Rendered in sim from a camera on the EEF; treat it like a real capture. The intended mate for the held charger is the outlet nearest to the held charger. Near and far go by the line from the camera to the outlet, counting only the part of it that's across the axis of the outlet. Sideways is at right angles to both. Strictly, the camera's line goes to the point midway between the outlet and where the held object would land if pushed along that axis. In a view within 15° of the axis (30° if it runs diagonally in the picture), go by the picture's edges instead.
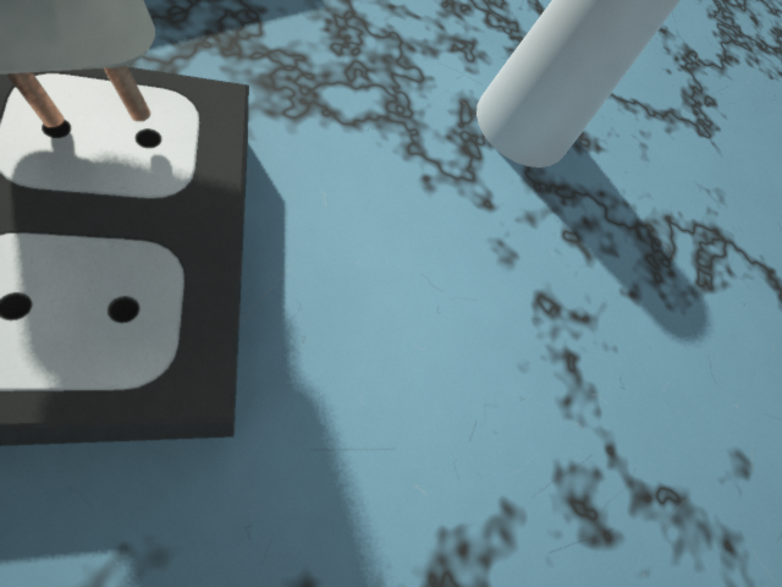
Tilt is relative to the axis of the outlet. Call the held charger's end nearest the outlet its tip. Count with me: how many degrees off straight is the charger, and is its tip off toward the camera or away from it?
13 degrees, toward the camera.
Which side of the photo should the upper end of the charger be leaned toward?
The right.
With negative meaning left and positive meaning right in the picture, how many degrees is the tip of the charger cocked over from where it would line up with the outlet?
11°
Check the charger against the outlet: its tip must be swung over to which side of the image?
Left
